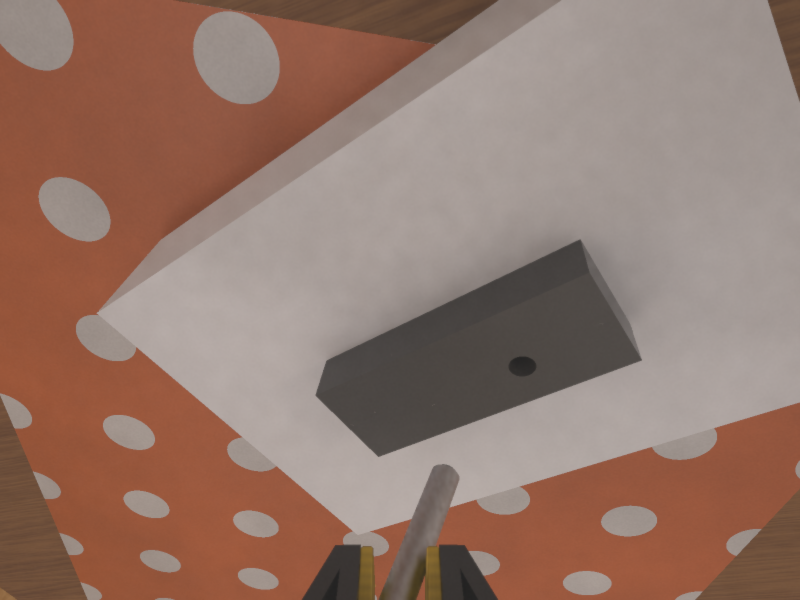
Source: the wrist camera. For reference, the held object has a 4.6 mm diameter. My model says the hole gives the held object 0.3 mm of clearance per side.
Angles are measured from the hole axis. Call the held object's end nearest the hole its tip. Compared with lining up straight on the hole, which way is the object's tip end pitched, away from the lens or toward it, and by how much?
Away from the lens, 2°
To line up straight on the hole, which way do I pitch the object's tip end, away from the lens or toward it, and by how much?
Toward the lens, 2°
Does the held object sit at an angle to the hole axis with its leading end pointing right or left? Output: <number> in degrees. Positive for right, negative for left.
15
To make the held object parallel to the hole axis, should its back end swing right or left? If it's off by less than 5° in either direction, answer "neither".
right
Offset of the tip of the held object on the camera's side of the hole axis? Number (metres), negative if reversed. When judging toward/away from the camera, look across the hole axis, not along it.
-0.0003
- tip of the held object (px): (446, 471)
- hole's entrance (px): (522, 366)
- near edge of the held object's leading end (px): (446, 464)
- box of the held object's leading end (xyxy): [437, 464, 456, 478]
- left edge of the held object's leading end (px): (437, 468)
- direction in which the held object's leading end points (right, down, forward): [0.36, -0.55, 0.75]
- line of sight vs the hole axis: 43°
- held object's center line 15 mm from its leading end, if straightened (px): (441, 560)
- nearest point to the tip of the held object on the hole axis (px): (531, 472)
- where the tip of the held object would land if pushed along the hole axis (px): (452, 367)
